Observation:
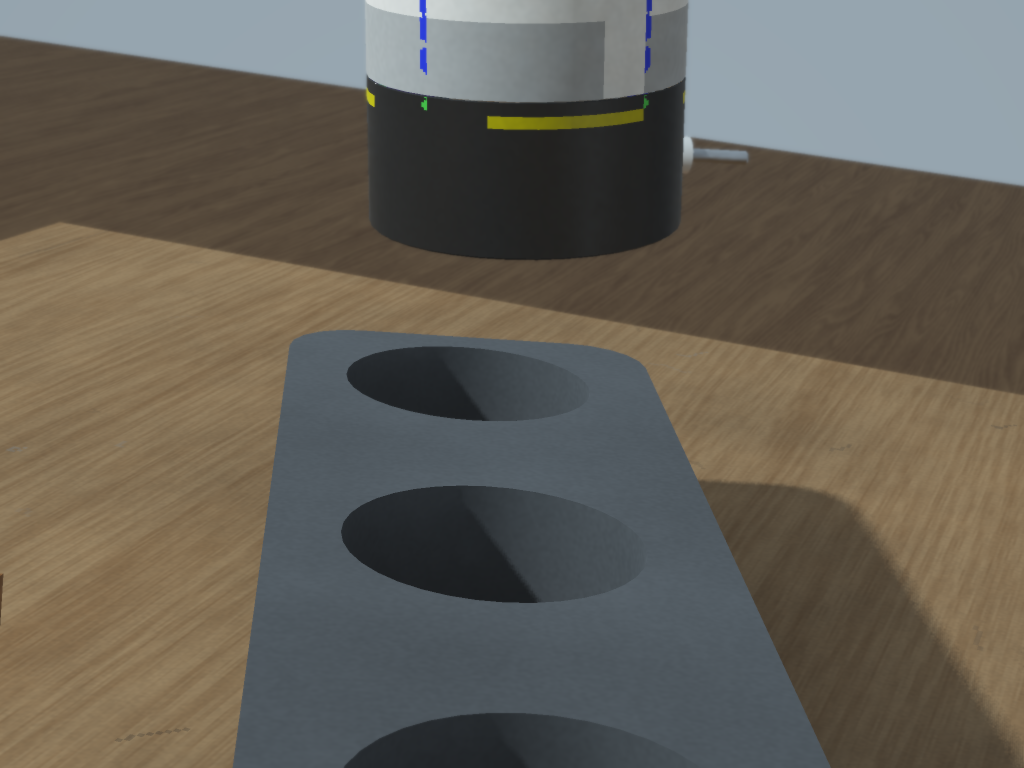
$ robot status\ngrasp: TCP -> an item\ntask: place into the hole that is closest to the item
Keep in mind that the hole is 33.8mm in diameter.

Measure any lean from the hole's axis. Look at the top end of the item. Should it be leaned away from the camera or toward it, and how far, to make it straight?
Away from the camera, 2 degrees
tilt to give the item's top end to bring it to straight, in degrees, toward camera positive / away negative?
-2°
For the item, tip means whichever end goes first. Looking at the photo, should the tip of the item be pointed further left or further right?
It should be pointed further left.
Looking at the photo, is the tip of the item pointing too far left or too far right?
It's pointing too far right.
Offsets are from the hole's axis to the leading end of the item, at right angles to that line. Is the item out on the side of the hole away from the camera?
Yes
